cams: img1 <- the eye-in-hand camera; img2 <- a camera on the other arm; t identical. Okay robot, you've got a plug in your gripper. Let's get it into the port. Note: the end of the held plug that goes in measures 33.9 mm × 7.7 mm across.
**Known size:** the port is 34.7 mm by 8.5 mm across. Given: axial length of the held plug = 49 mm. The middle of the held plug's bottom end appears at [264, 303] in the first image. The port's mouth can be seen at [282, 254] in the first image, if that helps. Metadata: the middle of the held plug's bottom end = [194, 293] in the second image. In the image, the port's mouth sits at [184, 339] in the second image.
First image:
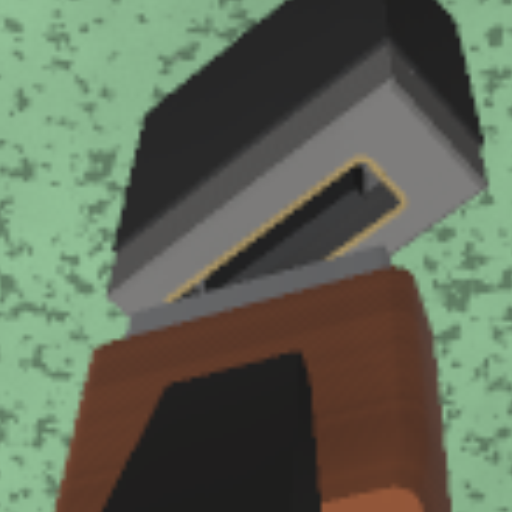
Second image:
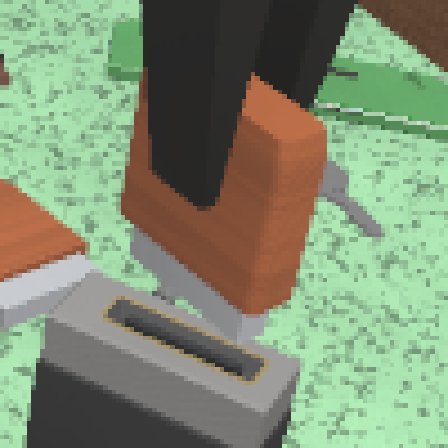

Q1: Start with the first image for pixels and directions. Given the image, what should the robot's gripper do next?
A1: Turn the plug 22° counterclockwise, as seen from its tail end. Shift the plug 2.1 mm right and 1.0 mm farther from the camera. Then push it straight in.
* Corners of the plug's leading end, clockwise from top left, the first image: [128, 312], [384, 242], [402, 293], [150, 360]
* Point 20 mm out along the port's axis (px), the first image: [279, 338]
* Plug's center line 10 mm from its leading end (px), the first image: [260, 347]
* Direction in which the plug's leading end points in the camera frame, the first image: [-0.01, -0.56, 0.83]
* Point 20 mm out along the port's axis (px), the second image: [201, 261]
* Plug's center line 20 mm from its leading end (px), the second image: [211, 212]
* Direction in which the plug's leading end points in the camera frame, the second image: [-0.07, 0.71, 0.70]
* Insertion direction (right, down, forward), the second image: [-0.08, 0.72, 0.69]
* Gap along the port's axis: 13.7 mm
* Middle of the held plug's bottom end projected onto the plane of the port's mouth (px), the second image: [183, 345]
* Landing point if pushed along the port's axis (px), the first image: [267, 247]
